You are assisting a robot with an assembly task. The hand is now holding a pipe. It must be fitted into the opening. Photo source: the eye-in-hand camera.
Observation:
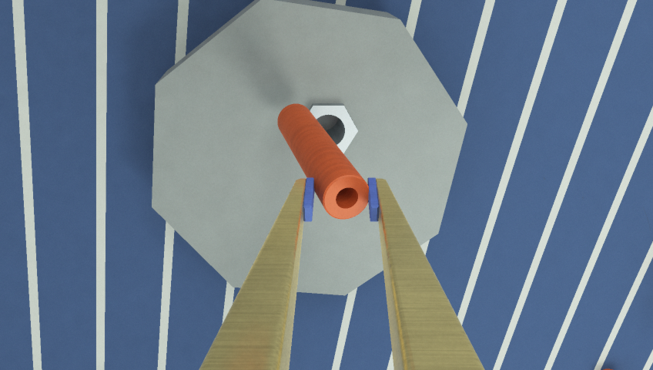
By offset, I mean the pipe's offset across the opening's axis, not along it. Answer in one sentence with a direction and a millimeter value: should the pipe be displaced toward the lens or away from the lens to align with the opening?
It should be displaced 11.4 mm away from the lens.
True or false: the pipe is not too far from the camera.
True
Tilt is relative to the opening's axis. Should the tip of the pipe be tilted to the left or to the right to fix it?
The tip should be tilted to the right.
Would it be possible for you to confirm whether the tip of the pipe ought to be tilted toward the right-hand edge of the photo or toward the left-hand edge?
It ought to be tilted toward the right-hand edge.
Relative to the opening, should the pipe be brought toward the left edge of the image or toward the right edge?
It should be brought toward the right edge.
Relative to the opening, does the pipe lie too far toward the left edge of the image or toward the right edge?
It lies too far toward the left edge.
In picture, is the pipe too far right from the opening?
No
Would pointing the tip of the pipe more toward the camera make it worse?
Yes
